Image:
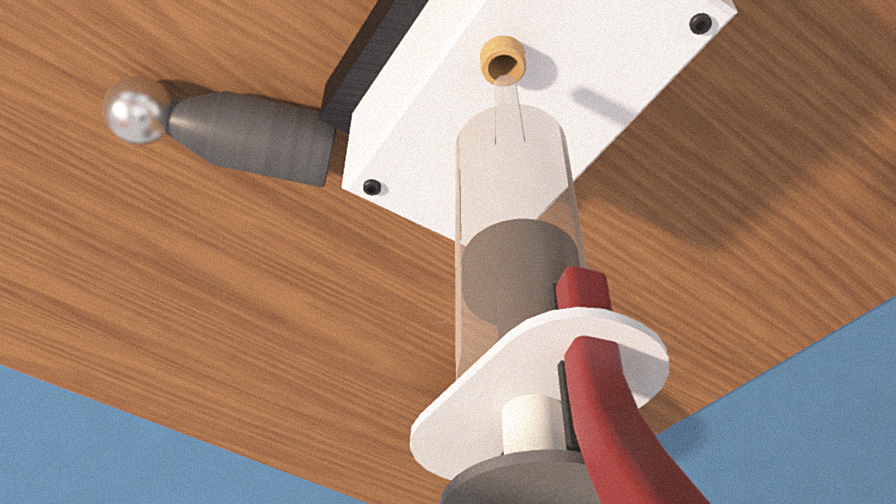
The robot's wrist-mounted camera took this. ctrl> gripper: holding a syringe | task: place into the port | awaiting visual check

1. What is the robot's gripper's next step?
It's lined up and straight, so push it straight in.
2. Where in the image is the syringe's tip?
(505, 84)
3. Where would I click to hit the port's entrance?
(503, 68)
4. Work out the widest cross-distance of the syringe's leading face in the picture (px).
22
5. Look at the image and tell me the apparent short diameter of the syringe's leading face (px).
19
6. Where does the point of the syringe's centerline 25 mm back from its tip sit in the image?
(511, 162)
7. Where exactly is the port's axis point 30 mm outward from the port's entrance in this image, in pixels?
(510, 158)
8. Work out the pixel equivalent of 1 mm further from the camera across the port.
4.2
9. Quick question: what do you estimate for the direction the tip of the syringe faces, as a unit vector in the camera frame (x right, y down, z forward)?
[0.00, -0.70, 0.71]
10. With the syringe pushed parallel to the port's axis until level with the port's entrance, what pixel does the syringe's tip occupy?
(504, 68)
